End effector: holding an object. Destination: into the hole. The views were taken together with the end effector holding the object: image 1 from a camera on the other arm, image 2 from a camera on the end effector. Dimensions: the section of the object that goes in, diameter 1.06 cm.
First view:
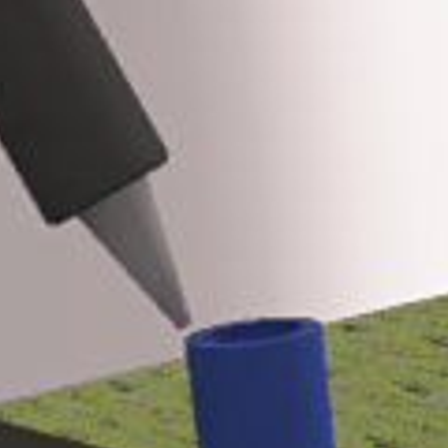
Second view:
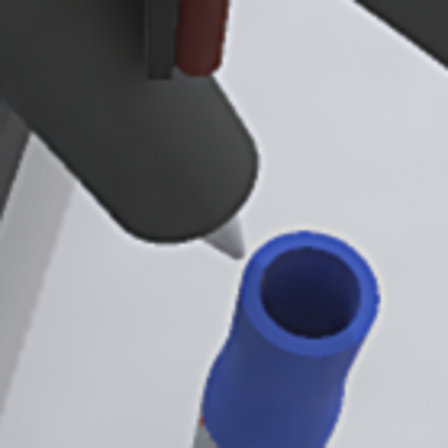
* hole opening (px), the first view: (252, 331)
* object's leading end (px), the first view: (185, 326)
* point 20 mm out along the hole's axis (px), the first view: (234, 176)
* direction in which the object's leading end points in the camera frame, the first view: [0.50, 0.86, 0.07]
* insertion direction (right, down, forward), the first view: [0.13, 0.97, 0.21]
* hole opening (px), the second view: (310, 292)
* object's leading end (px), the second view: (238, 252)
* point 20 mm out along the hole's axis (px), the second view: (334, 223)
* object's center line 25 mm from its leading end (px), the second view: (166, 156)
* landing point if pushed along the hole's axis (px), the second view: (238, 254)
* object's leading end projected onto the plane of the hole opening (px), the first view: (186, 331)
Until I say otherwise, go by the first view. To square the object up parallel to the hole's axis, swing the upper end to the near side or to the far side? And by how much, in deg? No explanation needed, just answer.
6° to the near side
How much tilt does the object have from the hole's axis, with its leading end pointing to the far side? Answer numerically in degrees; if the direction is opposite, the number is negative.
-6
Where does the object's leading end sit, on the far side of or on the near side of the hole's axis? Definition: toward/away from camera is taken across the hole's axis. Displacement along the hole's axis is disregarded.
far side
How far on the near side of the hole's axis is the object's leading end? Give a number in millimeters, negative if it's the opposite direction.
-5.9
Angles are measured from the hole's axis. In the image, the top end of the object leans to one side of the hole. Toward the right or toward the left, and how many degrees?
Toward the left, 23°
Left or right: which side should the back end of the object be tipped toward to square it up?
Right
